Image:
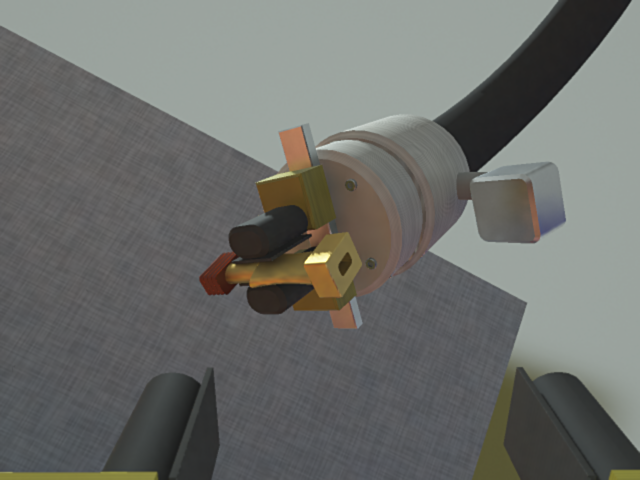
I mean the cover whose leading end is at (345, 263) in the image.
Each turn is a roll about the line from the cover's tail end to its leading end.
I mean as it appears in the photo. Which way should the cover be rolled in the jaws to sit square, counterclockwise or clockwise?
Clockwise

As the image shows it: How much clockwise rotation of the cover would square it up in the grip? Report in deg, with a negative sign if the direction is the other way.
15

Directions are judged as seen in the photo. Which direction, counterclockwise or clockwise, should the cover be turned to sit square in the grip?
Clockwise
